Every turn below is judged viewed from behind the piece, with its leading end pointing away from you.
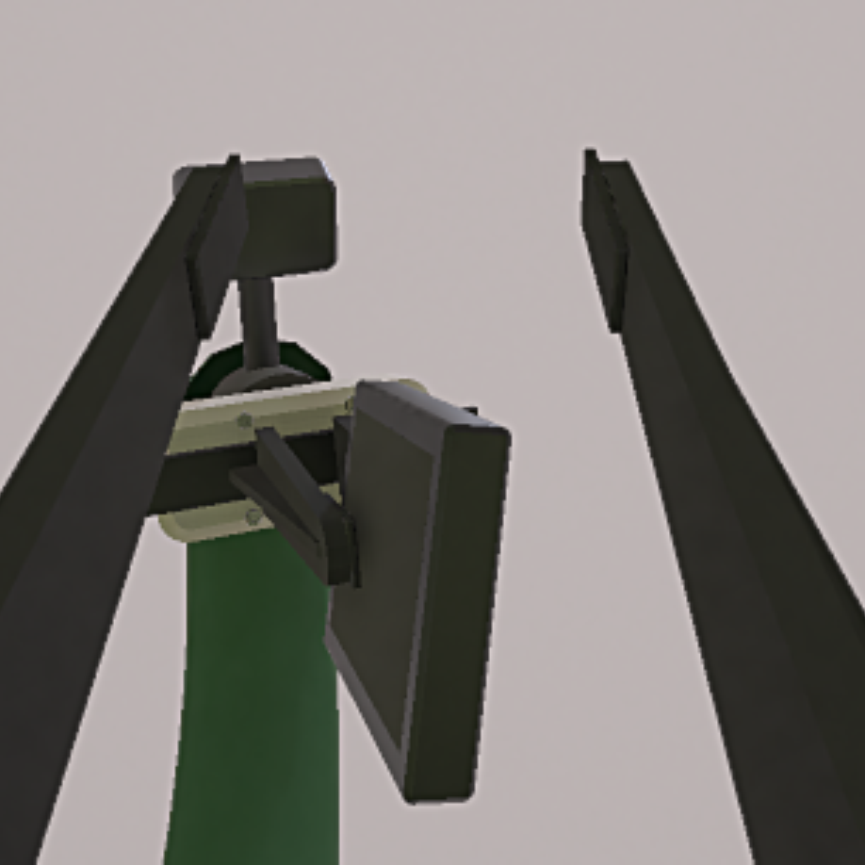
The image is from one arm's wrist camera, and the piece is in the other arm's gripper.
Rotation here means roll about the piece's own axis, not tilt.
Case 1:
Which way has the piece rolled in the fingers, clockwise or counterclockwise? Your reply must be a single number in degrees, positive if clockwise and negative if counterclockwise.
-12.8
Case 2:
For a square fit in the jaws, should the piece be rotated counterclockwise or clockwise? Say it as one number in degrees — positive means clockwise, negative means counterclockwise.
12.8
